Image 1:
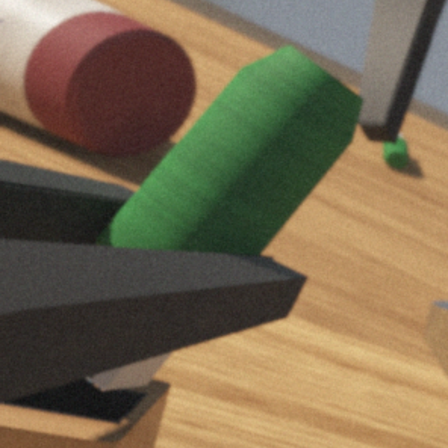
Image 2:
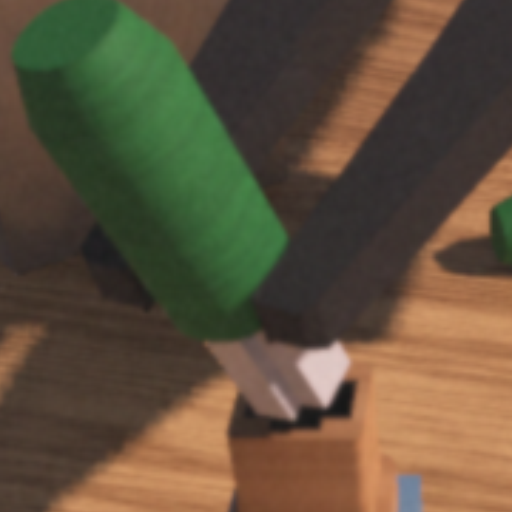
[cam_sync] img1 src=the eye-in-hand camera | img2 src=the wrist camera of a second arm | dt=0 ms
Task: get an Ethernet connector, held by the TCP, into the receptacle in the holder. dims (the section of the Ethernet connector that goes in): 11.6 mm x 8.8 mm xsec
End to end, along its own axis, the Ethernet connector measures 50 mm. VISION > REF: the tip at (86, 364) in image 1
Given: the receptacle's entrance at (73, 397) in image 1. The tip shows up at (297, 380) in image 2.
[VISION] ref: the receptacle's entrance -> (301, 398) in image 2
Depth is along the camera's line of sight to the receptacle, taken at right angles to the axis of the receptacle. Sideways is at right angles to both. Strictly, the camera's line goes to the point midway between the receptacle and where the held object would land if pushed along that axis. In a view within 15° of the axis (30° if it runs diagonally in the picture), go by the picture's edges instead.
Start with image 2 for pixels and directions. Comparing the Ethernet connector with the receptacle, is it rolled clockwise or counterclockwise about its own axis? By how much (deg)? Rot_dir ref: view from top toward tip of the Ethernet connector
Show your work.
Across its tip, its midline runs from (280, 410) to (313, 350)
Matched to the receptacle, that would run from (294, 409) to (299, 351)
So it's rolled about 23° clockwise
Answer: clockwise, 23 degrees

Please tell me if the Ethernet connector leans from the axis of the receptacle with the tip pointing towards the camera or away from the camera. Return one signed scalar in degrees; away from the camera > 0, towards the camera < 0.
+10
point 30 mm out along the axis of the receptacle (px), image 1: (120, 190)
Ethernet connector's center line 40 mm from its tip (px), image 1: (283, 127)
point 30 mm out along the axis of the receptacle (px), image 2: (273, 169)
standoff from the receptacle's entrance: 4.1 mm
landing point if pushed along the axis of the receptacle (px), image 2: (300, 408)
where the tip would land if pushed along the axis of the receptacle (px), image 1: (81, 390)
